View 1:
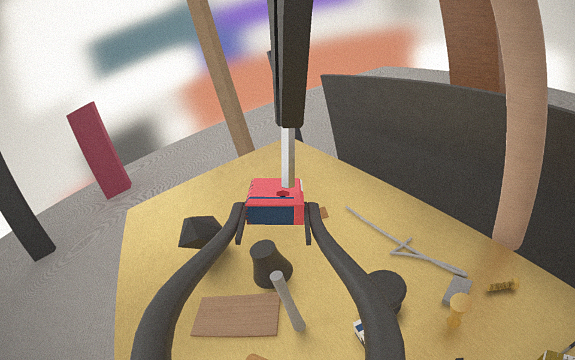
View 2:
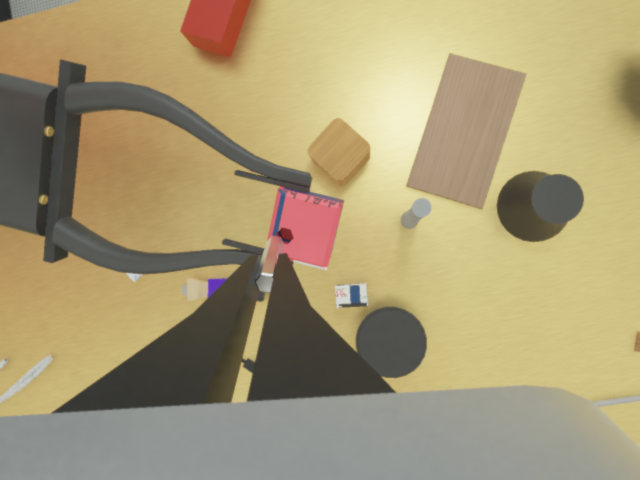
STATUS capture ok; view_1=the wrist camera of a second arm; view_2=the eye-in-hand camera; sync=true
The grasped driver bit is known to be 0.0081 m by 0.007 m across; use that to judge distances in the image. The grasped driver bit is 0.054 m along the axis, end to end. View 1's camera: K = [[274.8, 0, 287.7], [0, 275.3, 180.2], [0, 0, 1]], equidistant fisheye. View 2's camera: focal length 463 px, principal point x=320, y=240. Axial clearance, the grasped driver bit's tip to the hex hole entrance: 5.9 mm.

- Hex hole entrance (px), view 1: x=282, y=193
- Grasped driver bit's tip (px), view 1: x=287, y=186
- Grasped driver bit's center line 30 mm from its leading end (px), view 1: x=287, y=132
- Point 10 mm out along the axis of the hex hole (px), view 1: x=282, y=177
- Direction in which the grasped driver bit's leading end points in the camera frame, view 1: [0.00, 0.96, 0.29]
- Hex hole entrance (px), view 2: x=284, y=236
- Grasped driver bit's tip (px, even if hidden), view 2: x=275, y=243
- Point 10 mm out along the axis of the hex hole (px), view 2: x=280, y=240
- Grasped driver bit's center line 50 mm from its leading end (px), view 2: x=266, y=279
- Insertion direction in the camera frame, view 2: [0.11, -0.22, 0.97]
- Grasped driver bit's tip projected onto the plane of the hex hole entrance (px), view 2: x=278, y=240
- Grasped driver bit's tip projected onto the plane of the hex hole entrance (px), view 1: x=287, y=196
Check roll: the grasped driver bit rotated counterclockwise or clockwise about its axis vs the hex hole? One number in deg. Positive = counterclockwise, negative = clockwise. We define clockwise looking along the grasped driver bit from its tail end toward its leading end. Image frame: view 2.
3
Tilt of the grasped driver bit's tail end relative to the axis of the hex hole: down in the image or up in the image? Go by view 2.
Down
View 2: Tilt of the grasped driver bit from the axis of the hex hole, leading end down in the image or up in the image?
Up
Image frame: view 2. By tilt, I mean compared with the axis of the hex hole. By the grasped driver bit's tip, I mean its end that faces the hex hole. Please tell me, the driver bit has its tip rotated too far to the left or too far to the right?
Too far to the left.
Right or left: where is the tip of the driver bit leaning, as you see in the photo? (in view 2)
left
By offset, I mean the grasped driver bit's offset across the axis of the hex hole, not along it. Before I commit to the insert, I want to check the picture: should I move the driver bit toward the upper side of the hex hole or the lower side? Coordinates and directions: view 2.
Move it toward the upper side in the picture.
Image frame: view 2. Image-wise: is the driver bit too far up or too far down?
Too far down
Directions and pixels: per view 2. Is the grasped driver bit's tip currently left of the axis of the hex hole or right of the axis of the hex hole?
Left
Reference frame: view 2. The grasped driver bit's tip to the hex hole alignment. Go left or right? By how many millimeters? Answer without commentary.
Right, 3.4 mm
